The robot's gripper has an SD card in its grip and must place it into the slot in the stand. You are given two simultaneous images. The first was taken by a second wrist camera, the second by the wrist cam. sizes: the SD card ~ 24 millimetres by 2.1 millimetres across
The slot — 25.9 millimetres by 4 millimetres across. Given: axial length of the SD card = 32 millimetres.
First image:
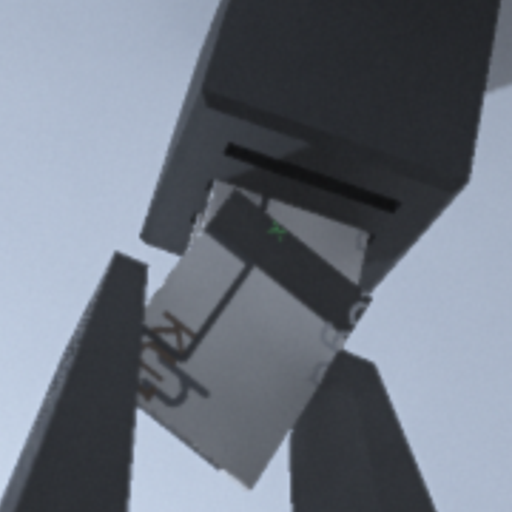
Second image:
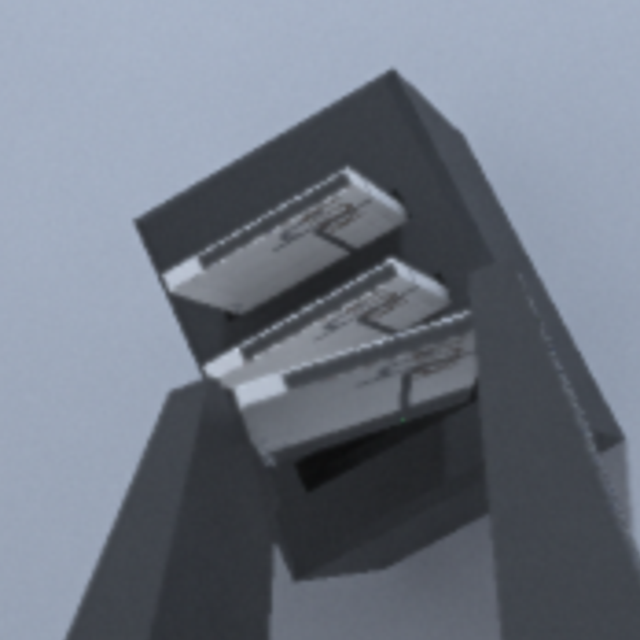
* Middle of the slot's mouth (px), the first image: [312, 178]
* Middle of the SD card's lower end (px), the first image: [301, 244]
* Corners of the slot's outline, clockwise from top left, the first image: [228, 141], [403, 202], [393, 214], [222, 154]
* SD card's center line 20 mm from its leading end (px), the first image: [224, 357]
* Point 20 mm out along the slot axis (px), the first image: [280, 304]
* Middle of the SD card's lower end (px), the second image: [362, 425]
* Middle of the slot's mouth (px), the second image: [394, 426]
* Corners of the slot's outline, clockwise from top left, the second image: [292, 463], [483, 357], [499, 388], [306, 494]
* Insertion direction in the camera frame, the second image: [0.28, 0.23, 0.93]
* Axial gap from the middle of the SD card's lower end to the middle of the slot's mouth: 10.5 mm
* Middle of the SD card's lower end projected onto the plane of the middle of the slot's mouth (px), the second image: [388, 429]
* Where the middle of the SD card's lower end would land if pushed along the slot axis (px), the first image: [317, 180]
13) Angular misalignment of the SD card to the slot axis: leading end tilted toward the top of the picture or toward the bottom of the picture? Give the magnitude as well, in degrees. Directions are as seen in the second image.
Down, 11°
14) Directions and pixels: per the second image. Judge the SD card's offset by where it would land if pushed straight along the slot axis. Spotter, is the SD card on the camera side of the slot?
No
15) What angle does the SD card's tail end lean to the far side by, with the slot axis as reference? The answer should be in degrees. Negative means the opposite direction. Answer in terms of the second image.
-15
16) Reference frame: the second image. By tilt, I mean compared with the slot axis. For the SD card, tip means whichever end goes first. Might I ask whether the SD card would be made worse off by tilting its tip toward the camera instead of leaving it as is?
No
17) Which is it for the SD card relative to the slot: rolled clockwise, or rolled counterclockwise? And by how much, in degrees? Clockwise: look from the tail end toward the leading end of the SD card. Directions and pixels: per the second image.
Clockwise, 8°
